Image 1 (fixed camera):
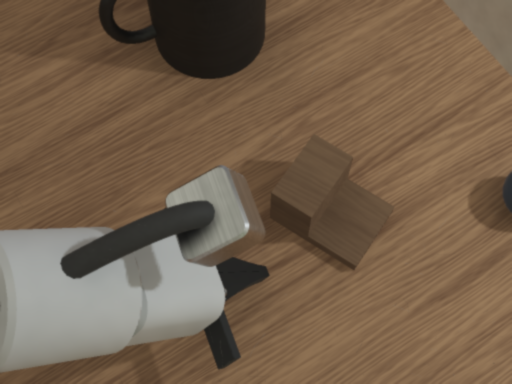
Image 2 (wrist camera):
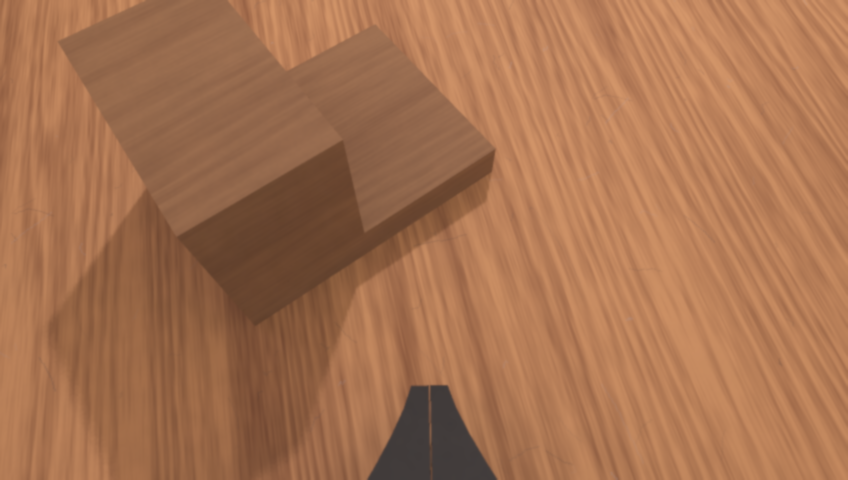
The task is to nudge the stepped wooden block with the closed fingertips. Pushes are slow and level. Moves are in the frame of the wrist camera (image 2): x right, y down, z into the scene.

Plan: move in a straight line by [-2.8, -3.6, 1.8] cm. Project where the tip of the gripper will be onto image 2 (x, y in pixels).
[310, 225]

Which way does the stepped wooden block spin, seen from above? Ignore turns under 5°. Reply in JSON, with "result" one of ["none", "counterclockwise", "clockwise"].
{"result": "none"}

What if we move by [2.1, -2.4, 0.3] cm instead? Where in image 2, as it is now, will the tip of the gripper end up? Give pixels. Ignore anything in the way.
[531, 281]

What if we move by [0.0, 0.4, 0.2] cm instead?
[430, 415]
